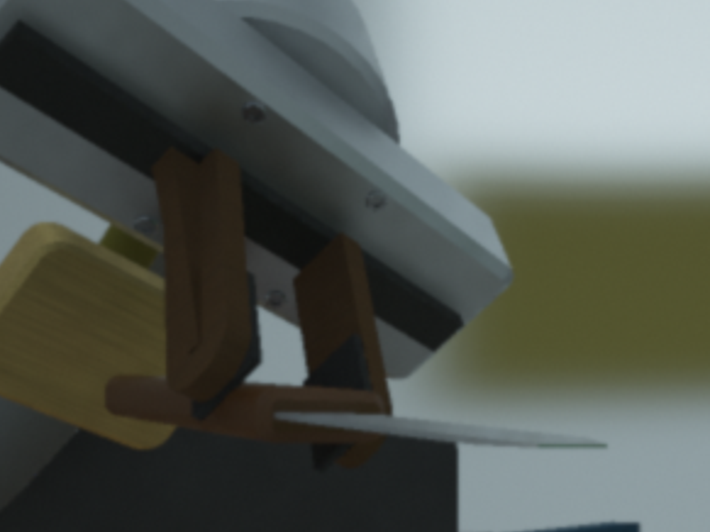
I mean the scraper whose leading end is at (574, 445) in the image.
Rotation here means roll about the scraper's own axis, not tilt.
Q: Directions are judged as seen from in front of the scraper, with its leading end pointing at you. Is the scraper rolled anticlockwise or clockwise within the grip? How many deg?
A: 23° anticlockwise
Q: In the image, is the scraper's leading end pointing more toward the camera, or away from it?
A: Toward
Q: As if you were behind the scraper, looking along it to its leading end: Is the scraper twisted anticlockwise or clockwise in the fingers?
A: Clockwise
